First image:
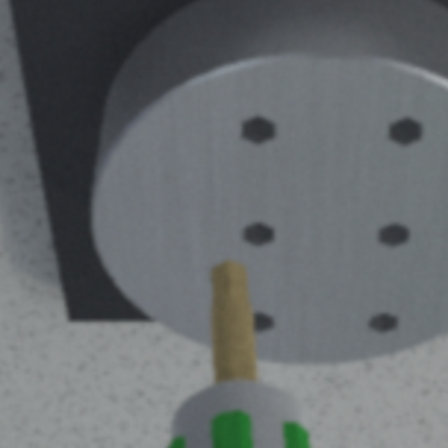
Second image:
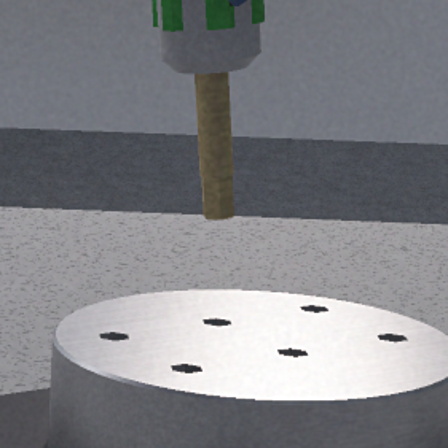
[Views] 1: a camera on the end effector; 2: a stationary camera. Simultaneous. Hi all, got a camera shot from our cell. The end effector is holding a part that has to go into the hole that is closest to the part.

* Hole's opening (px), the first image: [257, 130]
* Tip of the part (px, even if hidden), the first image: [228, 272]
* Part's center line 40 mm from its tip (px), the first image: [239, 438]
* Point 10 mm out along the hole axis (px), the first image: [257, 162]
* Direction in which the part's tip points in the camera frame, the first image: [-0.07, -0.74, 0.67]
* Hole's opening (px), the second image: [186, 368]
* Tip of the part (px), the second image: [219, 217]
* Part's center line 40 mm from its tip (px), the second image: [209, 43]
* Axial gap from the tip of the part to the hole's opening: 0.0373 m
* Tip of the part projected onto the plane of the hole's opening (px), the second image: [209, 372]
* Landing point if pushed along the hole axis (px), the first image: [232, 140]
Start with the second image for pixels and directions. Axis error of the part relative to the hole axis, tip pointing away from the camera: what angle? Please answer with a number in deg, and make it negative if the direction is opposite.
0
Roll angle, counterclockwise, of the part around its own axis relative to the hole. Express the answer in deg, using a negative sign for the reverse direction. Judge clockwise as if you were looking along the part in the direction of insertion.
0
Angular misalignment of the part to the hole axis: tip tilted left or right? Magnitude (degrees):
Right, 6°
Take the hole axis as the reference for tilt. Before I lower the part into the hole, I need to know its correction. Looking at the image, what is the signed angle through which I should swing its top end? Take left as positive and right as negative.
-6°
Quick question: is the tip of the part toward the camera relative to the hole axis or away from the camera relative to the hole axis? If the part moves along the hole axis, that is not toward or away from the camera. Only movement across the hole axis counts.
Toward
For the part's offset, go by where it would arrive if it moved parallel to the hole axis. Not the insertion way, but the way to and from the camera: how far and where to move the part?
2.4 mm farther from the camera
